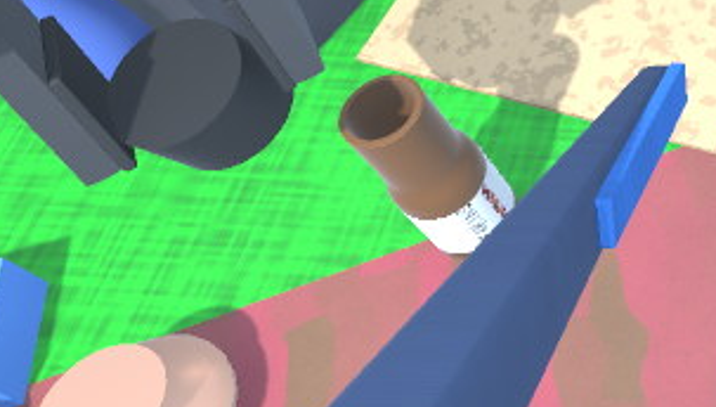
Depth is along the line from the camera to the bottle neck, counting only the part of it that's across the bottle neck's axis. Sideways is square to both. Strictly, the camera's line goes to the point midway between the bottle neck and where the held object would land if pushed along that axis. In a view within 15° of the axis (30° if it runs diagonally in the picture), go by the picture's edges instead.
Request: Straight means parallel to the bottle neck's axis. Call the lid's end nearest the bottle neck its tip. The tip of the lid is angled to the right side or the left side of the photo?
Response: It is angled to the right side.
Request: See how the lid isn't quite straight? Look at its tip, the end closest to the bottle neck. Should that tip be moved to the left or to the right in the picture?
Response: Left
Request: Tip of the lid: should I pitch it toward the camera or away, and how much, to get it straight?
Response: Toward, 5°
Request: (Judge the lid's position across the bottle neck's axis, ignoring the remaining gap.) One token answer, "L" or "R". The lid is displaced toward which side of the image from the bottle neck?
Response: L
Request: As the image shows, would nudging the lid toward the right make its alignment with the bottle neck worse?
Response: No
